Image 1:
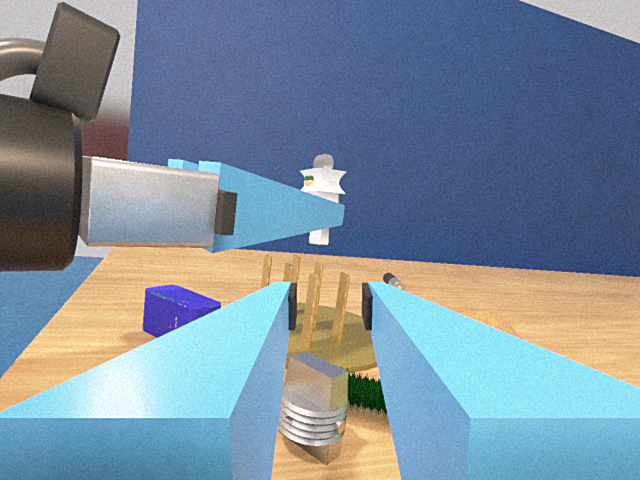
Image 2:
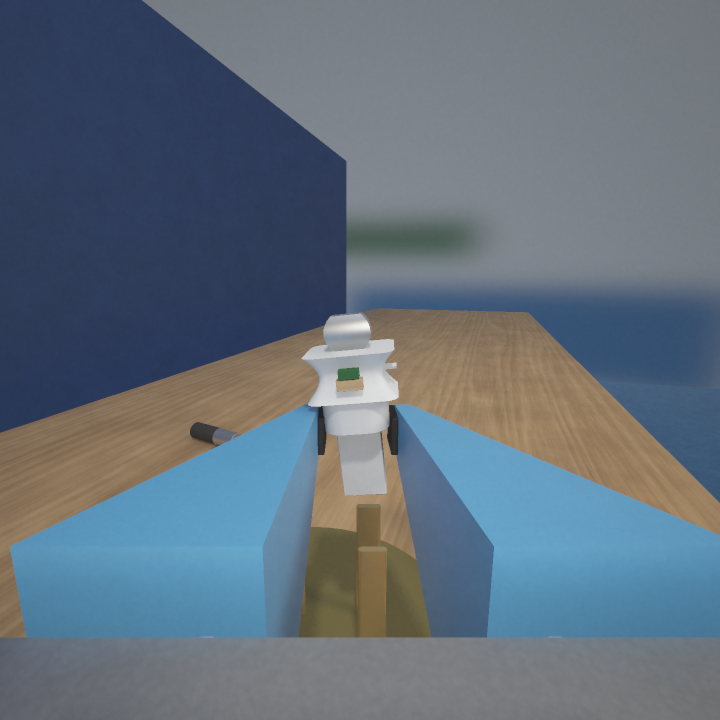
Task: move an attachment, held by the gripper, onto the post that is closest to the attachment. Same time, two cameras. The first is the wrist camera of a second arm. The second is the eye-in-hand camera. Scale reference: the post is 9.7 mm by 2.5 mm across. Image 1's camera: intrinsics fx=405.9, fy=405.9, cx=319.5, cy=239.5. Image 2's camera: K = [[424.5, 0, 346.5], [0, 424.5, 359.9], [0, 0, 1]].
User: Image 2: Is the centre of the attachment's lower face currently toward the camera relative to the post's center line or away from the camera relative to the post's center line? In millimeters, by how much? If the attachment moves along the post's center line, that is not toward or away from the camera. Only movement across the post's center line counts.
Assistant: Away, 2 mm
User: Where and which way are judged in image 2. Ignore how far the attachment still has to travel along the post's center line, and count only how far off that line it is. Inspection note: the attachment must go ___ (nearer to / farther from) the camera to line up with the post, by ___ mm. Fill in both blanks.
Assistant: Nearer to, 2 mm
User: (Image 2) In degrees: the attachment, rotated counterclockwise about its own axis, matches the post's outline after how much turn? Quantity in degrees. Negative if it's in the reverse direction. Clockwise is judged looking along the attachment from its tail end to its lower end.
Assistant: 6
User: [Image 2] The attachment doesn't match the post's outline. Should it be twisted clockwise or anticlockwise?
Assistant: anticlockwise
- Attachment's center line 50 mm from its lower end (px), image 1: [323, 167]
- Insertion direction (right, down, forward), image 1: [-0.13, 0.98, 0.13]
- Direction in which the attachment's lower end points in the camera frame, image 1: [-0.06, 1.00, 0.04]
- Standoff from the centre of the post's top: 20 mm
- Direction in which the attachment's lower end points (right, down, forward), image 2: [0.11, 0.97, 0.20]
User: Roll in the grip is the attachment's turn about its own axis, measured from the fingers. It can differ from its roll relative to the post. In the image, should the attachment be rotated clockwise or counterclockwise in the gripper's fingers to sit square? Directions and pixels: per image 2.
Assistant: counterclockwise
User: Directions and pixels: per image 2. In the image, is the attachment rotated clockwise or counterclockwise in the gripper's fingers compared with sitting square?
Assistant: clockwise
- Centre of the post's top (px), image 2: [372, 549]
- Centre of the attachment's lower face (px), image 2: [365, 490]
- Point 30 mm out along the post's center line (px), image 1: [320, 229]
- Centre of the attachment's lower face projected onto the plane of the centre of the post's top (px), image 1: [314, 273]
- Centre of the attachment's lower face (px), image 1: [318, 243]
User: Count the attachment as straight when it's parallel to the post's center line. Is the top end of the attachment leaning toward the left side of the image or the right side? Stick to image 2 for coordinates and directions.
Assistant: Left side
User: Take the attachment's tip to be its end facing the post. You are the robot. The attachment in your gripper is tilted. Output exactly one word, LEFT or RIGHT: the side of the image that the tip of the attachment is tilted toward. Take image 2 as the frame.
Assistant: RIGHT
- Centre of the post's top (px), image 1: [314, 274]
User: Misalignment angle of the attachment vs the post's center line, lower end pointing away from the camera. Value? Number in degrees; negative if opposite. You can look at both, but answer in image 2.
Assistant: 0
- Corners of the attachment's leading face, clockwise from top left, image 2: [346, 486], [387, 484], [386, 494], [344, 496]
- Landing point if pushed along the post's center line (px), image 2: [365, 545]
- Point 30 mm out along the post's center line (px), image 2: [373, 465]
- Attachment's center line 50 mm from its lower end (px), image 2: [348, 340]
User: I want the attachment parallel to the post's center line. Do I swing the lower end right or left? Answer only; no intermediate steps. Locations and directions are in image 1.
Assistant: Left
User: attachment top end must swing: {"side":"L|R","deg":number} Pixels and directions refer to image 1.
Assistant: {"side":"R","deg":4}
